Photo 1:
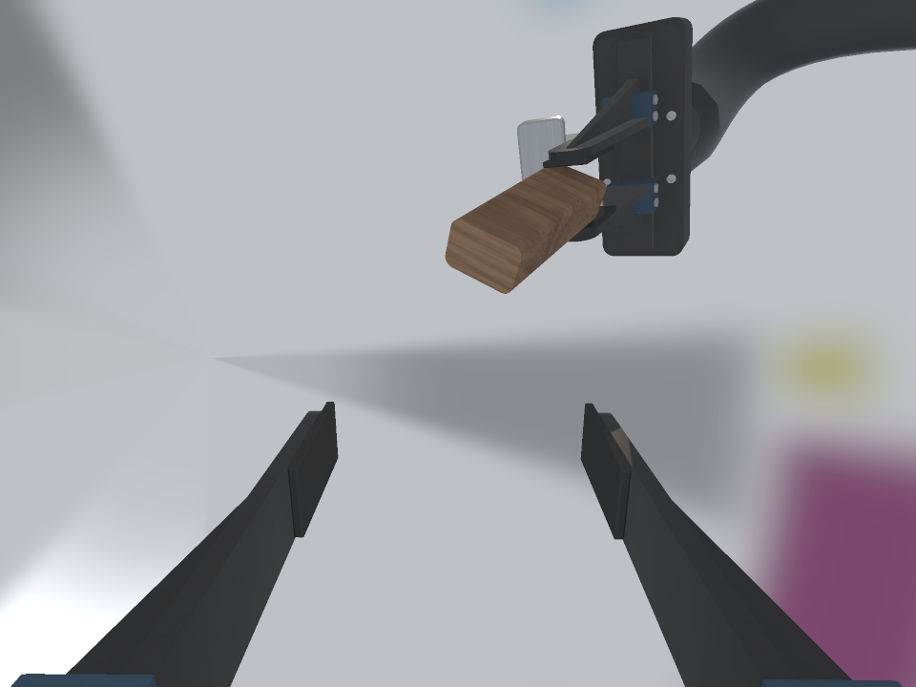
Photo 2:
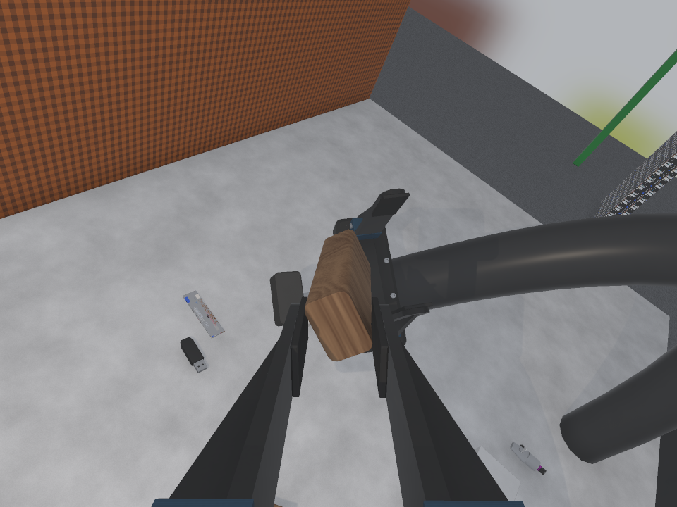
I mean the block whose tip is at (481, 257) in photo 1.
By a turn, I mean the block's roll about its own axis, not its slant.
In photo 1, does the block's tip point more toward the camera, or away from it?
toward
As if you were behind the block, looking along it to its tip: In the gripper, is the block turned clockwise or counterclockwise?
counterclockwise
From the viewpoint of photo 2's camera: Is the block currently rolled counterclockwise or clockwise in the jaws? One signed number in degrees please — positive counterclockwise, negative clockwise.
25
